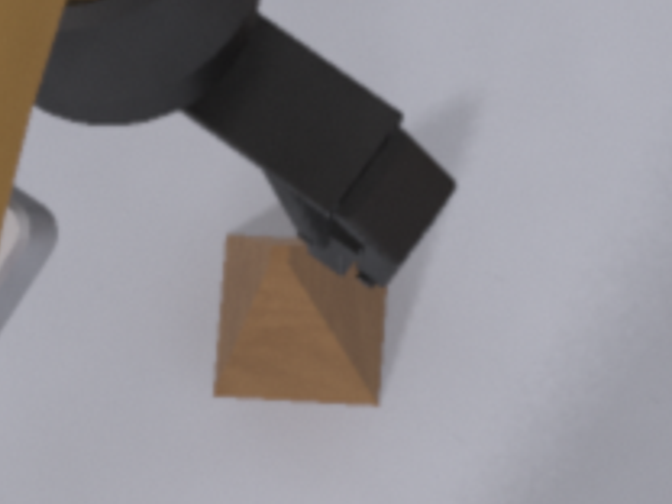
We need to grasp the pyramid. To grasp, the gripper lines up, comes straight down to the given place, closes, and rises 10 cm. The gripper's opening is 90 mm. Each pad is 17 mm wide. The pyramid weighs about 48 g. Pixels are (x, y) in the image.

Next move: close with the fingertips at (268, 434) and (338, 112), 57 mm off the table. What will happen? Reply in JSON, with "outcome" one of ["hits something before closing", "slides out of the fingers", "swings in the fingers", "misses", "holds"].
{"outcome": "holds"}
